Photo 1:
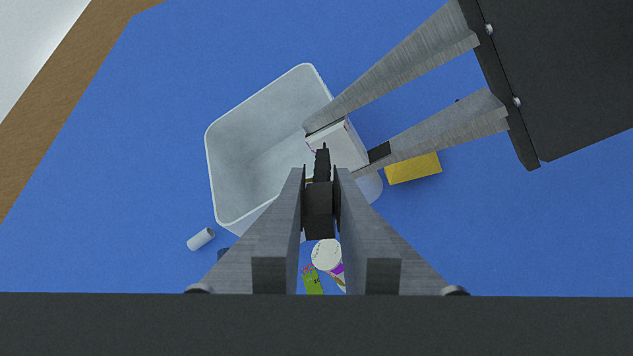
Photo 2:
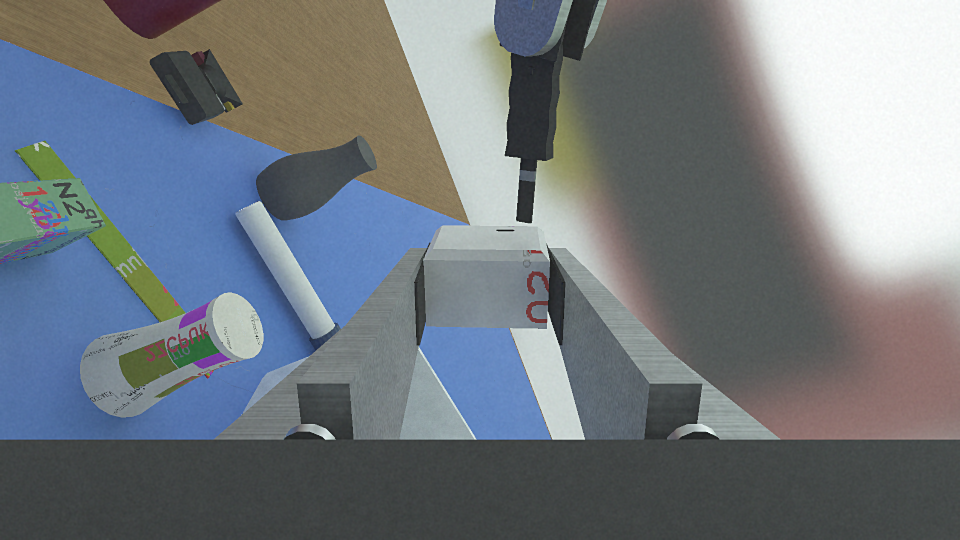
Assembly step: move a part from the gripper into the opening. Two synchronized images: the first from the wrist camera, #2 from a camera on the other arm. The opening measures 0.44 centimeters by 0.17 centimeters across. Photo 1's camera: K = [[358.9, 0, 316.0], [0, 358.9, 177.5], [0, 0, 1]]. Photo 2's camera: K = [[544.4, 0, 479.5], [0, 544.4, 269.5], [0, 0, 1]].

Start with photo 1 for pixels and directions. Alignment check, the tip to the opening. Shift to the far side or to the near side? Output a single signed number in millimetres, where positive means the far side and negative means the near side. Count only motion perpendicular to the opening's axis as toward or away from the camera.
5

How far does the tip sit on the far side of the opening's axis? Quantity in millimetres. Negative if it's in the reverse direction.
-5

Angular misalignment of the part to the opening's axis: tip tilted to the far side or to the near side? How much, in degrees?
far side, 2.6°

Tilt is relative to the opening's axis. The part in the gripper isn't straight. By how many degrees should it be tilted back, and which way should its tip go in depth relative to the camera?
2.6°, tip toward the camera

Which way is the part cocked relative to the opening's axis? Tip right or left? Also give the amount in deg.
right, 1.4°

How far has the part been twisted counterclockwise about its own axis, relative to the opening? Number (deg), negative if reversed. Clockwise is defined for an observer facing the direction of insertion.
-21.9

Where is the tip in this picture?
(324, 145)

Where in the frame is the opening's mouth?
(324, 152)

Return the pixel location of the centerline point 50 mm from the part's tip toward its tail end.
(320, 201)

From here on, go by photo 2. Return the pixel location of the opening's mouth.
(505, 230)

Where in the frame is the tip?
(523, 221)

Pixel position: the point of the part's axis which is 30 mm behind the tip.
(535, 82)

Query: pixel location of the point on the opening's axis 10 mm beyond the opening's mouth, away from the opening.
(505, 188)

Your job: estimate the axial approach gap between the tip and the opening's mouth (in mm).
3 mm

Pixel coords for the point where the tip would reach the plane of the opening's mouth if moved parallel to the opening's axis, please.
(523, 233)

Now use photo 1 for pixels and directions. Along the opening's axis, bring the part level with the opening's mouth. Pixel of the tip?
(324, 143)

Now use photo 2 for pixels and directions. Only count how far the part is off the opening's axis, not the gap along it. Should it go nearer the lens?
No
